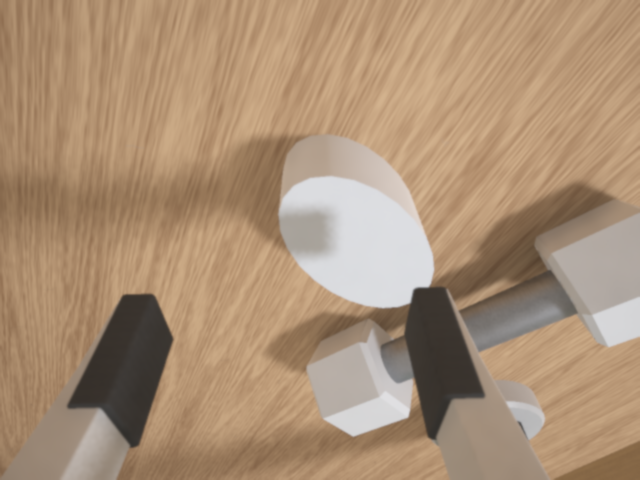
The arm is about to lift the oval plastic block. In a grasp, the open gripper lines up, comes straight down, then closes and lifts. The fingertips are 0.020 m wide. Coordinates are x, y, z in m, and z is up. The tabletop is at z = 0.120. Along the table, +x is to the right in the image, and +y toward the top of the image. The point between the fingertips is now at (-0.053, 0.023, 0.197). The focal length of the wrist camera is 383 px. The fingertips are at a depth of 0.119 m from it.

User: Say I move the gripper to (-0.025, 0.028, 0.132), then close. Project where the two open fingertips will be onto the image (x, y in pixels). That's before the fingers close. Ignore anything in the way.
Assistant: (271, 188) and (444, 184)

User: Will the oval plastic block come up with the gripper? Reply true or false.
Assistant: true

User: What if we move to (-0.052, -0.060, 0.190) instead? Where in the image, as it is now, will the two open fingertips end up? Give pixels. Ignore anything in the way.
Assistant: (218, 419) and (380, 415)

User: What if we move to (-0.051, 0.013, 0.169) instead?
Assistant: (198, 275) and (394, 271)

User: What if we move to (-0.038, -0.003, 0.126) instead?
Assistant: (252, 235) and (403, 232)

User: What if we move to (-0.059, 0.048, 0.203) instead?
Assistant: (108, 275) and (403, 268)

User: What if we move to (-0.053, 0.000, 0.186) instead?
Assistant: (190, 333) and (392, 328)

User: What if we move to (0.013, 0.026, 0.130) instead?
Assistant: (359, 189) and (528, 185)

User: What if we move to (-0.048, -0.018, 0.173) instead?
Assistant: (220, 332) and (395, 328)
